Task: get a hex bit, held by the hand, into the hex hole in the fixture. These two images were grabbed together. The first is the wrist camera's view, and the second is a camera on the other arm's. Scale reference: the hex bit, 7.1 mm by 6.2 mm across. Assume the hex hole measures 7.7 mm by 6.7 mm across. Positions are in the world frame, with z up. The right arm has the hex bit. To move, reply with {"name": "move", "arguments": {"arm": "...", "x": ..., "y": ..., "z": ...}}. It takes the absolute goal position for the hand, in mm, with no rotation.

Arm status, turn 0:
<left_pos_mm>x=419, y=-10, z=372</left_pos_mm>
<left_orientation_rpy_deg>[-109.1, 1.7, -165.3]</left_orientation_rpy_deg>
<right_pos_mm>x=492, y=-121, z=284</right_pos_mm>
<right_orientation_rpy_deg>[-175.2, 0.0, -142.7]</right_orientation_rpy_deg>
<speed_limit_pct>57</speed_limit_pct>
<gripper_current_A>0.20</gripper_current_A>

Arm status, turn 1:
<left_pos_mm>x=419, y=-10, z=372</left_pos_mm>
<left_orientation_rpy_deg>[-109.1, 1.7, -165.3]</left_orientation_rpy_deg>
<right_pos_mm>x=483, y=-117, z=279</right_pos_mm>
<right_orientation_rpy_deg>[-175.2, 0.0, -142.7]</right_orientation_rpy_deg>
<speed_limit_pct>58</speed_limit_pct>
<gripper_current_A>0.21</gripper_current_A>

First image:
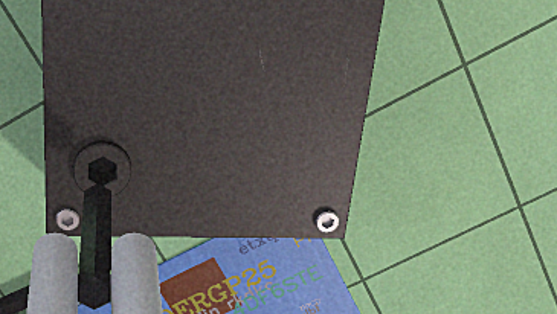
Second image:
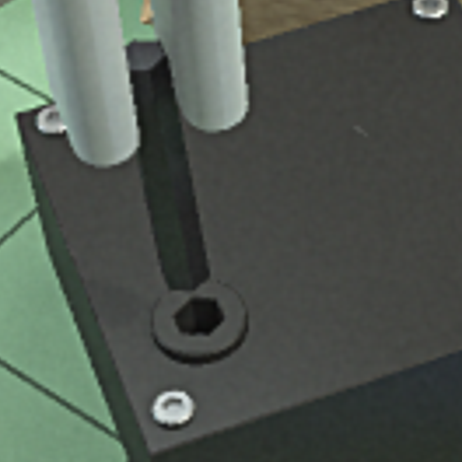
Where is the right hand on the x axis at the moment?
483
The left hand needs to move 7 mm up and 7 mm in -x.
{"name": "move", "arguments": {"arm": "left", "x": 412, "y": -10, "z": 379}}
